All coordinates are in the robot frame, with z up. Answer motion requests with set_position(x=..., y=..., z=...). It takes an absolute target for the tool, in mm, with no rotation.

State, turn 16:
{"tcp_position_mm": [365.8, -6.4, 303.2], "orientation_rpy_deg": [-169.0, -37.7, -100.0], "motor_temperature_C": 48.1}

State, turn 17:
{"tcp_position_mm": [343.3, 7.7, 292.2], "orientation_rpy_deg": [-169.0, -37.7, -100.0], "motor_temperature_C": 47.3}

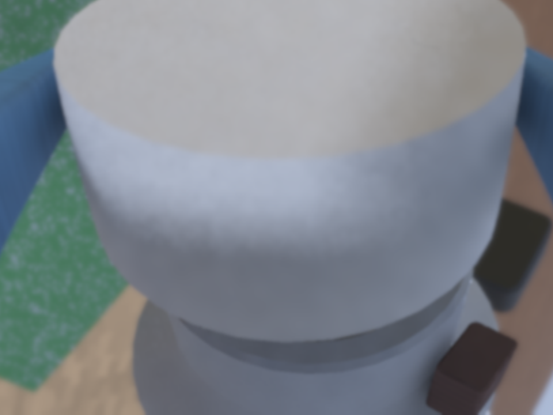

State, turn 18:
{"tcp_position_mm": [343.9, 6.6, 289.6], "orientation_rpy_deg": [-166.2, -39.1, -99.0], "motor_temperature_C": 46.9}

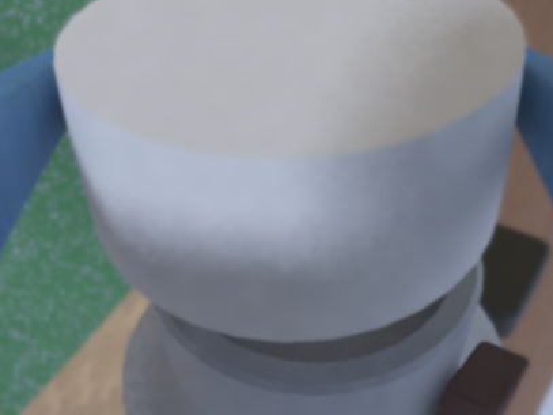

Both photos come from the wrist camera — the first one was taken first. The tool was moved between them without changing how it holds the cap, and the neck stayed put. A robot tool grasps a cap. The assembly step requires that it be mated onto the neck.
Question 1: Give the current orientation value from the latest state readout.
[-166.2, -39.1, -99.0]

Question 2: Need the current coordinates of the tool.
[343.9, 6.6, 289.6]

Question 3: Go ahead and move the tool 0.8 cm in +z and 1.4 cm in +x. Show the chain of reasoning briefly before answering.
Now at [343.9, 6.6, 289.6]
Move by [14.0, 0.0, 8.0]
x: 343.9 + 14.0 = 357.9
y: 6.6 + 0.0 = 6.6
z: 289.6 + 8.0 = 297.6
Answer: set_position(x=357.9, y=6.6, z=297.6)
